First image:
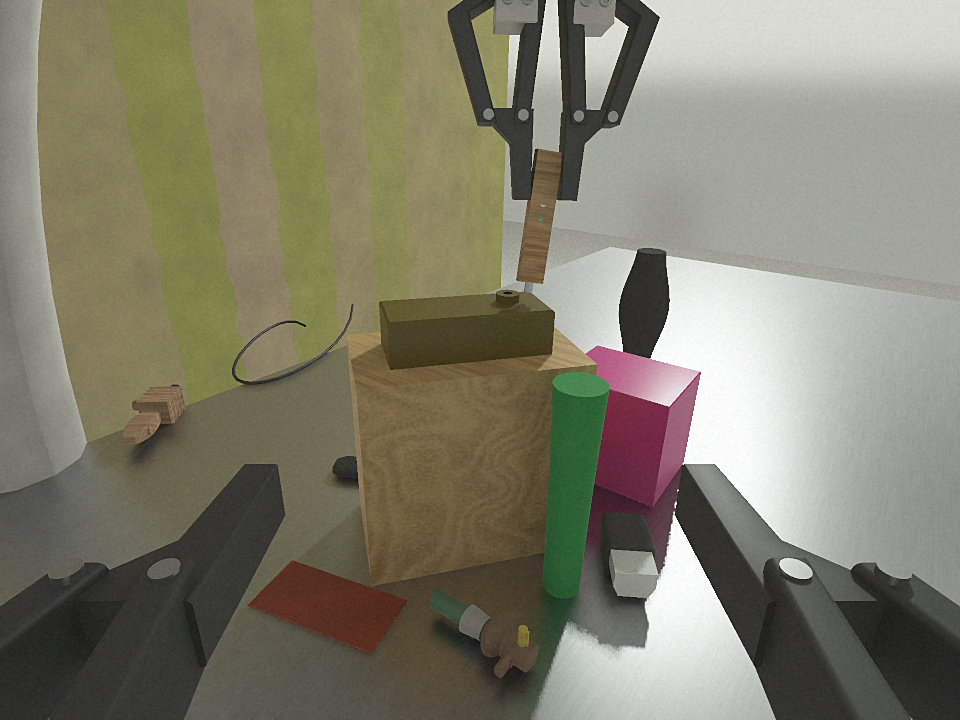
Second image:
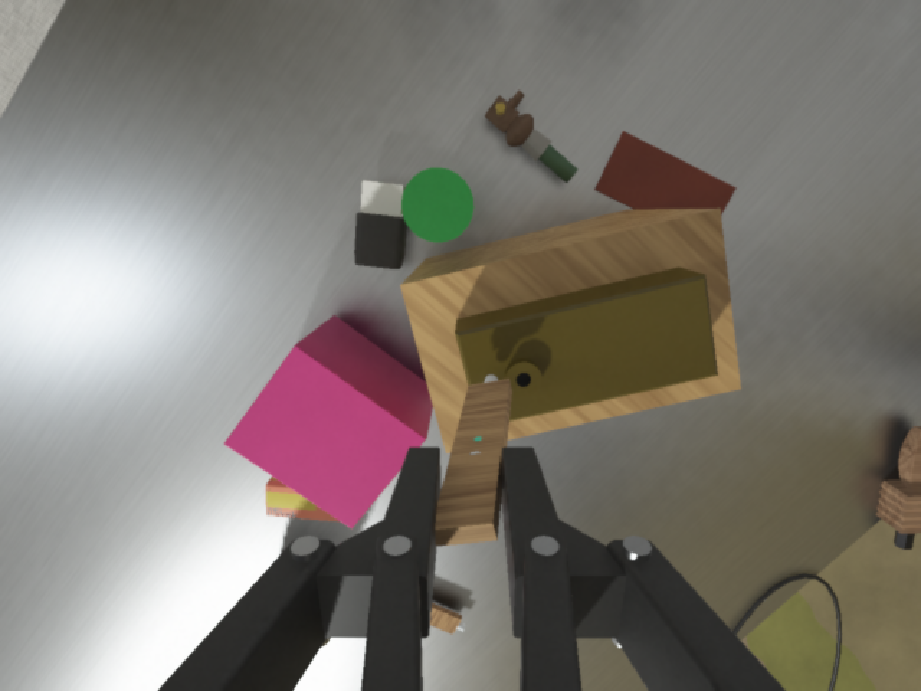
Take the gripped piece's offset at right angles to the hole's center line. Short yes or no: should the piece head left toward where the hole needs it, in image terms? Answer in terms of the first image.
Yes

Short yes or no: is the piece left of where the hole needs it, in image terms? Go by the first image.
No

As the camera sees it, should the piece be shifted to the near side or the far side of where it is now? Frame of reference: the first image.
the near side

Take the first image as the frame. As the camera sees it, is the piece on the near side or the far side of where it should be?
the far side

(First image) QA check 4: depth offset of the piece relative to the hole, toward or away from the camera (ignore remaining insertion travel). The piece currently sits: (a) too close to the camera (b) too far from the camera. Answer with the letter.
b

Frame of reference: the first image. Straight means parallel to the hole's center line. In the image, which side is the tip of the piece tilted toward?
Left

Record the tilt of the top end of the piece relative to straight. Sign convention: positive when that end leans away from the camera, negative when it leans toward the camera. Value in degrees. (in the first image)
10°
